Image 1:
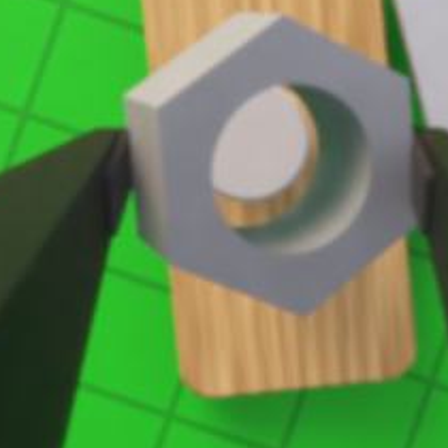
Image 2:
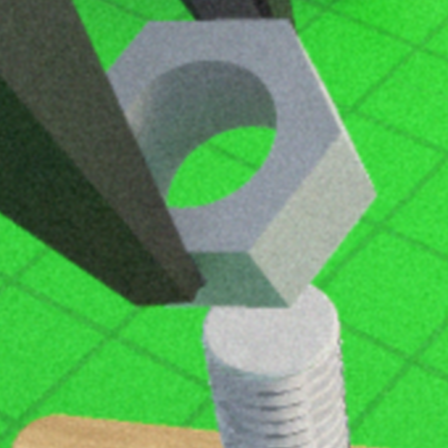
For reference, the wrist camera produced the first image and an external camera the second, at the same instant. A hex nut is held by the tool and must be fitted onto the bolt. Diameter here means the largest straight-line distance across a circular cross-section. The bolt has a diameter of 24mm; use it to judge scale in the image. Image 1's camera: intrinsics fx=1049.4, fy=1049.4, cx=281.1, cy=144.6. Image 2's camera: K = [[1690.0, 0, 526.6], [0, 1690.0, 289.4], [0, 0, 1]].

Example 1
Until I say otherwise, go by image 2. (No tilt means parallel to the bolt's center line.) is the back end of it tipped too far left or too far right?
left

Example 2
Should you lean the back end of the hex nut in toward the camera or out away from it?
away

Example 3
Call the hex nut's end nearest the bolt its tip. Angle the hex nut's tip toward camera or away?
toward

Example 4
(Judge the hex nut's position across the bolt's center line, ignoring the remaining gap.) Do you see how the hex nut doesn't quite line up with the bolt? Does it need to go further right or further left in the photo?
It needs to go further right.

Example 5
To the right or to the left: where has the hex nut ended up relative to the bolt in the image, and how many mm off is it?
To the left, 2 mm

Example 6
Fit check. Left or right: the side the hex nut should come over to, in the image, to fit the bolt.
Right
